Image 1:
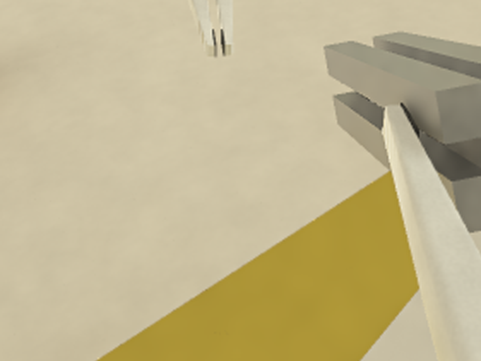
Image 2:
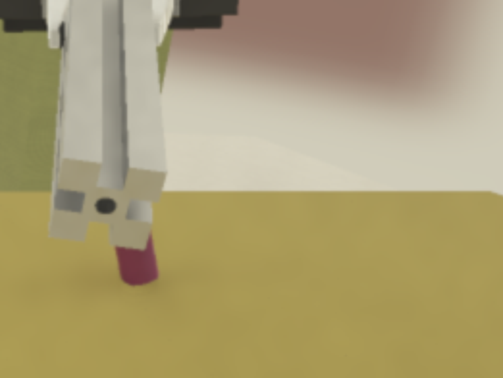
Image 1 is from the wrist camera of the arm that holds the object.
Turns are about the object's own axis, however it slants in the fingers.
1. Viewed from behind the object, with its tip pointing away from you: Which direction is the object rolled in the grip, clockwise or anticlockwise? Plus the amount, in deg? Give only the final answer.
anticlockwise, 11 degrees
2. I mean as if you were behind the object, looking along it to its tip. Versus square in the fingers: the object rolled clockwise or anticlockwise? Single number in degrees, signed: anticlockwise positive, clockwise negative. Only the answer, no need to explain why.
+11
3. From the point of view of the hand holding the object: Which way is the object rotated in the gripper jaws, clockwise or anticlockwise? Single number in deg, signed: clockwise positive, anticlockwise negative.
-11
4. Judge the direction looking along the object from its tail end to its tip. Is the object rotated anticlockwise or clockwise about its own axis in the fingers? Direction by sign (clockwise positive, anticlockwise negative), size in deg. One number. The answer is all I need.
-11
